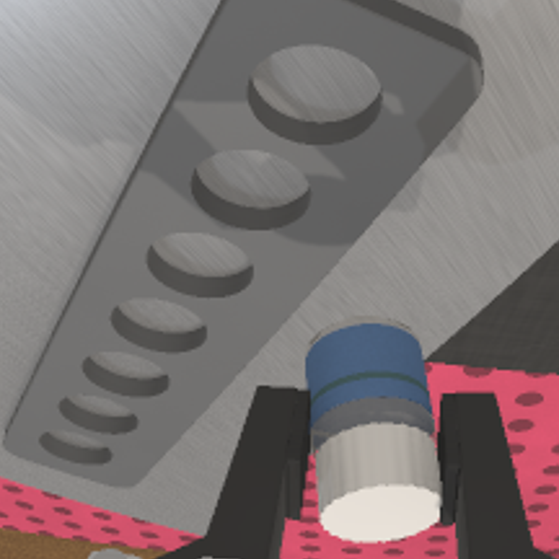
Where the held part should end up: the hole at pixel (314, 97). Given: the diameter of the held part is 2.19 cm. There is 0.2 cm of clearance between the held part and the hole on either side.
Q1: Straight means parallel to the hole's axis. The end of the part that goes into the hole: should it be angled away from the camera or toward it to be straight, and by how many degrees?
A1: Toward the camera, 6°
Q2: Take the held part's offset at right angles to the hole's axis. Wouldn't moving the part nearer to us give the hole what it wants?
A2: Yes
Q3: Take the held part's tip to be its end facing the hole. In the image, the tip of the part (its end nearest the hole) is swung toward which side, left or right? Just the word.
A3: left
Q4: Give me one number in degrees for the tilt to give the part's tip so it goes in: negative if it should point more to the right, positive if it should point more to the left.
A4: -7°
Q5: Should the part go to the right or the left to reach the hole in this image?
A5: The left
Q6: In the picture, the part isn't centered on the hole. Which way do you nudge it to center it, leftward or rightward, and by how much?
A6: Leftward, 12.2 mm
